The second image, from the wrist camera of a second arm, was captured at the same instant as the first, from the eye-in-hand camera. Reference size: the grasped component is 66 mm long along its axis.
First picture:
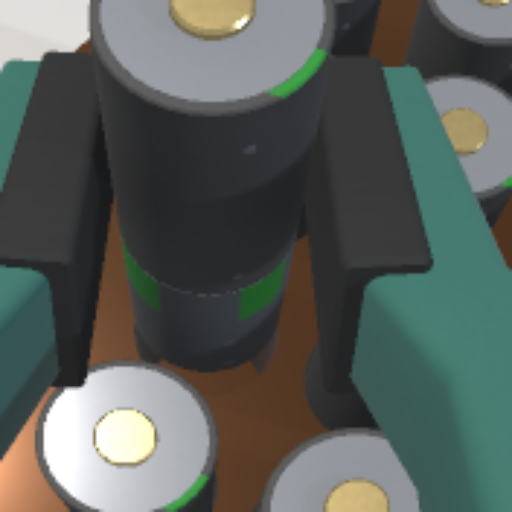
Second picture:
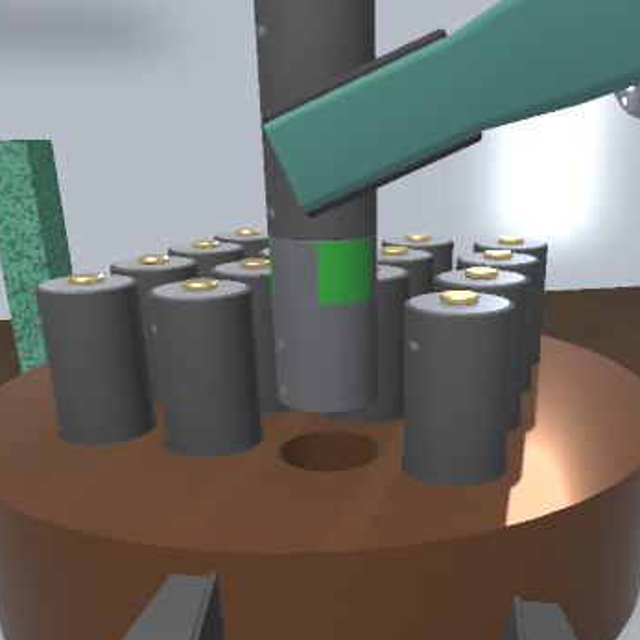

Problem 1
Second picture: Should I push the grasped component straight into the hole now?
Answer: Yes. It's lined up and straight, so push it straight in.
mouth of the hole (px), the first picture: (206, 331)
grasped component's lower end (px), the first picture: (207, 307)
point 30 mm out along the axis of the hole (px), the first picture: (208, 248)
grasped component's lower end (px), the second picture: (328, 397)
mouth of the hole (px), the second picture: (329, 449)
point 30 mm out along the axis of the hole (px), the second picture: (323, 290)
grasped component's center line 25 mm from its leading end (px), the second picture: (323, 258)
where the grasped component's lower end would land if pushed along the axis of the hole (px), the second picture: (330, 449)
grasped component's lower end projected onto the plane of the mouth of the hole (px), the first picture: (206, 331)
